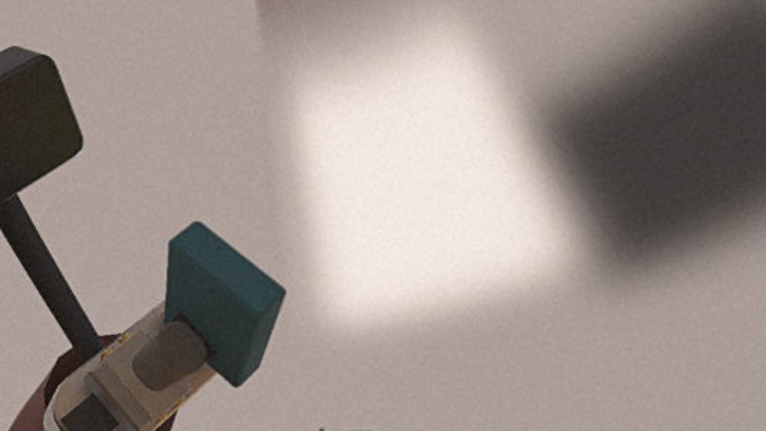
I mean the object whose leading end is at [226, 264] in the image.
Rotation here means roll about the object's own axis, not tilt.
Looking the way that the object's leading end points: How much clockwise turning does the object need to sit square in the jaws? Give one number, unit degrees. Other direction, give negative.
-2
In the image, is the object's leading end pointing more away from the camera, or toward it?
toward
